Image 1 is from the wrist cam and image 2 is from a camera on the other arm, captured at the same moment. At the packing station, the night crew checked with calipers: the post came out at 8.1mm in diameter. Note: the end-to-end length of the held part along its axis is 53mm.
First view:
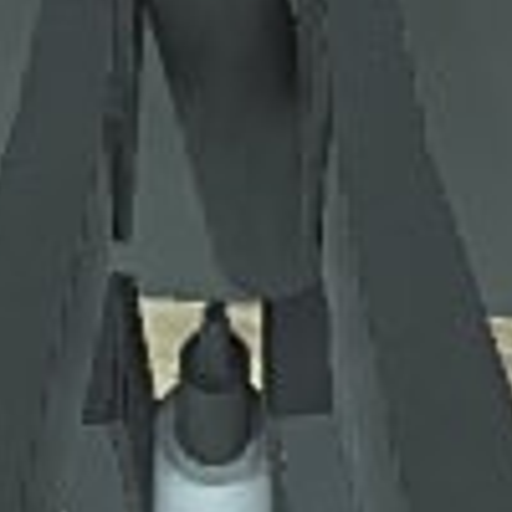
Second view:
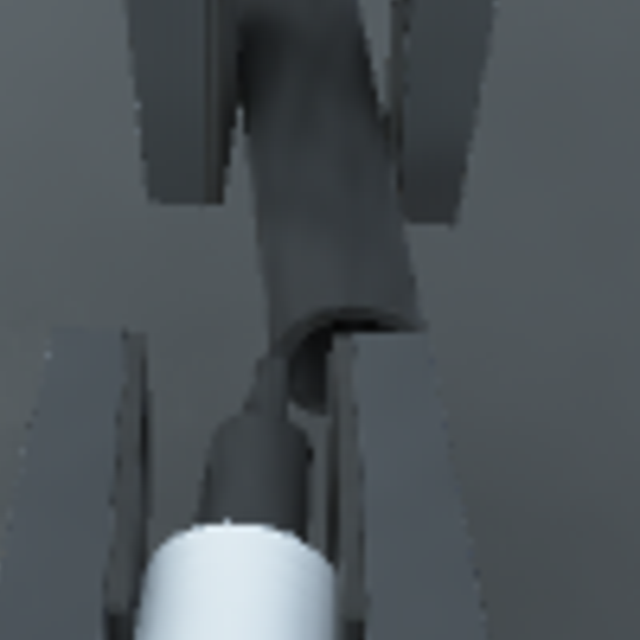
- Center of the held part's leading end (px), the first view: (275, 242)
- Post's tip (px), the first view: (215, 310)
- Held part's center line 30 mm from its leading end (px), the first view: (226, 34)
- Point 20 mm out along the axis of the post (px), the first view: (217, 179)
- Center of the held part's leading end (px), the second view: (351, 363)
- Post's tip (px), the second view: (271, 367)
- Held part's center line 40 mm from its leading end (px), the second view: (302, 54)
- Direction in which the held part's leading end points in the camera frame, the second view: [0.06, 0.52, -0.85]
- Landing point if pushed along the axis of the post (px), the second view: (347, 412)
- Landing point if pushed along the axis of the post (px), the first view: (274, 274)
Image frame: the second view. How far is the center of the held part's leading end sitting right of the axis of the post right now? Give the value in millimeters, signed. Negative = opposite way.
6.0
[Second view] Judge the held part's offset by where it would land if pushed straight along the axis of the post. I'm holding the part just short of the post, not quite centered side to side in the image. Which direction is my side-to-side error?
Rightward.
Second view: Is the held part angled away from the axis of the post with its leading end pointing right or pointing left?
Right
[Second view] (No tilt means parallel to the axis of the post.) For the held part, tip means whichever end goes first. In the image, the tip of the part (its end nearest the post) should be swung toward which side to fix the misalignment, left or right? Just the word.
left
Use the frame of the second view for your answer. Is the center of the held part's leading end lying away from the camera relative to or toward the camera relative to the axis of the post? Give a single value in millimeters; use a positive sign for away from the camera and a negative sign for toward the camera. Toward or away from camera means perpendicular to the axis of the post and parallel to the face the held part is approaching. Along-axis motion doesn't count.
3.7
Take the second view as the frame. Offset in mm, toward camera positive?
-3.7 mm
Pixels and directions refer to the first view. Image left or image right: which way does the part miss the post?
Image right
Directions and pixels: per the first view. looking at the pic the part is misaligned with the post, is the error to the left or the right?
to the right
